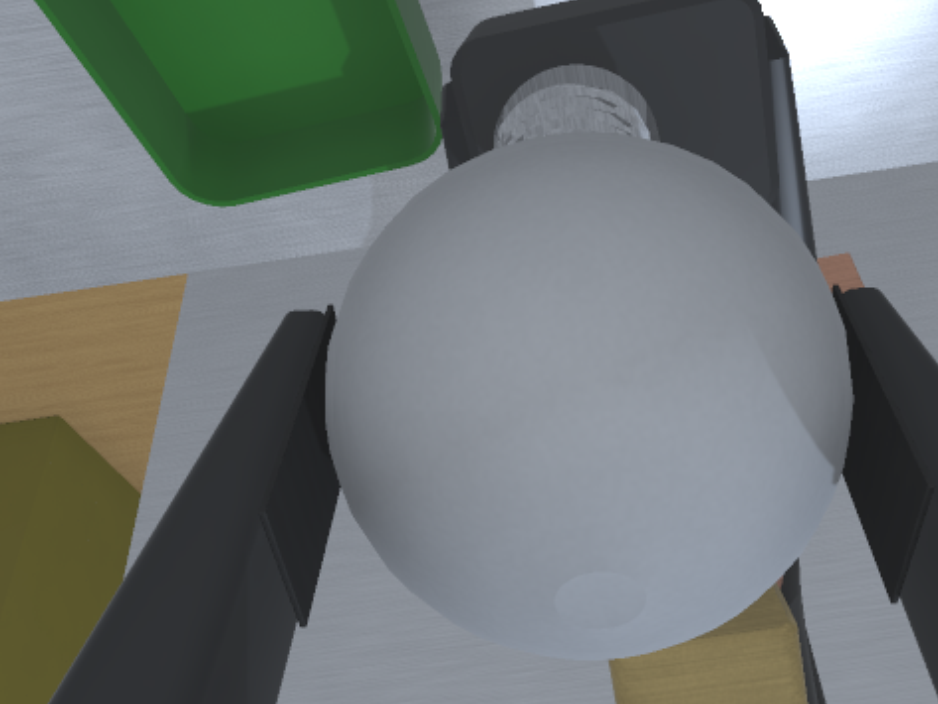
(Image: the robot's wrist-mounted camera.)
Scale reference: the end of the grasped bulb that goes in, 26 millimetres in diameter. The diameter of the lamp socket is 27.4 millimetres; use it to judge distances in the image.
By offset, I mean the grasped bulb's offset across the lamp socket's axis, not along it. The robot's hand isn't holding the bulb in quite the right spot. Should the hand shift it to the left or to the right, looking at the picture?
It should shift it to the right.

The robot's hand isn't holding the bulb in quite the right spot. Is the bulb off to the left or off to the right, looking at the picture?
It's off to the left.

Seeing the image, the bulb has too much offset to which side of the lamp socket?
The left

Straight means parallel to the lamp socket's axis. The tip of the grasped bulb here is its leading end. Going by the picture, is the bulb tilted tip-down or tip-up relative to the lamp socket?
tip-up
